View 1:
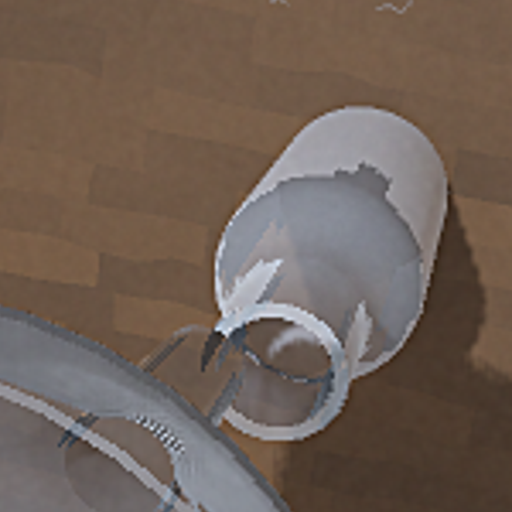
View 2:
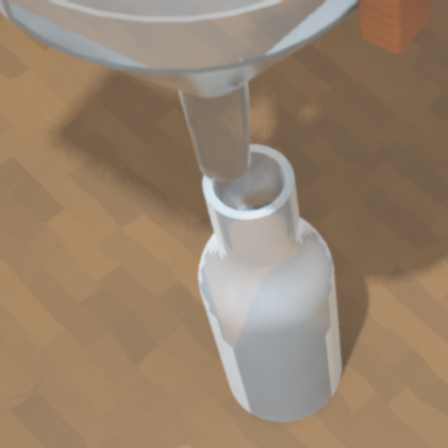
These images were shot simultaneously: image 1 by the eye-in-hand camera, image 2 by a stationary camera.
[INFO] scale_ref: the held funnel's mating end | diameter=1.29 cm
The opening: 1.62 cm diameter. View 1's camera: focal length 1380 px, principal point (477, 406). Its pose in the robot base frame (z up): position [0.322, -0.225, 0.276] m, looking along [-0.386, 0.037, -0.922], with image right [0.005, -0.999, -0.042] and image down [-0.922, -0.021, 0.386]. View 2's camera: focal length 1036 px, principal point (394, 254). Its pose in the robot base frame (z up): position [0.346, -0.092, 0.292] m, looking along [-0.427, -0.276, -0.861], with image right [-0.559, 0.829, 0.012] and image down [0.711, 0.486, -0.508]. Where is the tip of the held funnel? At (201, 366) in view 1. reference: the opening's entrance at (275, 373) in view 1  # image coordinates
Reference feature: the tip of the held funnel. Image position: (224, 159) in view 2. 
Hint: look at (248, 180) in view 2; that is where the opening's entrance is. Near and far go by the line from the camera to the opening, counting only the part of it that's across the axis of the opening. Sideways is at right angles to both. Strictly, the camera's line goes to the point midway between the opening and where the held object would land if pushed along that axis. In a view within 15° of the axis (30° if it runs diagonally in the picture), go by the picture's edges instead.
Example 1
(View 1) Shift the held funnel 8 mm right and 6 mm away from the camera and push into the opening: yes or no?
No. Tilt the held funnel's rear end 3° right, pivoting on its leading end. Then make that move, and slide it straight in.
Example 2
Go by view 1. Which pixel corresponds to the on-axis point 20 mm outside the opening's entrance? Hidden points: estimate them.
(246, 432)
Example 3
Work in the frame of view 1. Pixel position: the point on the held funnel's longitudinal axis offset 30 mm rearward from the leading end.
(115, 474)
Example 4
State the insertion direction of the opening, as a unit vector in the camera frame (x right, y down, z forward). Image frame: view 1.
[0.04, -0.39, 0.92]
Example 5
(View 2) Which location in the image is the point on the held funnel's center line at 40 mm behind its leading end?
(204, 24)
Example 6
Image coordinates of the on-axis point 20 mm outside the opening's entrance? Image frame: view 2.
(237, 125)
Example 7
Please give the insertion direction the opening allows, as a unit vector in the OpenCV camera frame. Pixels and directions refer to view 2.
[-0.01, 0.51, 0.86]
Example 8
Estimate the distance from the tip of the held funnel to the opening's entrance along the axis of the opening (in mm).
22 mm
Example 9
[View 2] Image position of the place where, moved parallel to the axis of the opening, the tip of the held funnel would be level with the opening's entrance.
(237, 219)
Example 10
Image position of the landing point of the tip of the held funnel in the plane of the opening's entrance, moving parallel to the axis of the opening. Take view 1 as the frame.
(238, 307)
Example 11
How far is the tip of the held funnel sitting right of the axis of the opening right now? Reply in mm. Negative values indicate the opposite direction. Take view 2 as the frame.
-4
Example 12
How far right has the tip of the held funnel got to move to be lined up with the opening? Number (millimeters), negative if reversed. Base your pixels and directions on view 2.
4
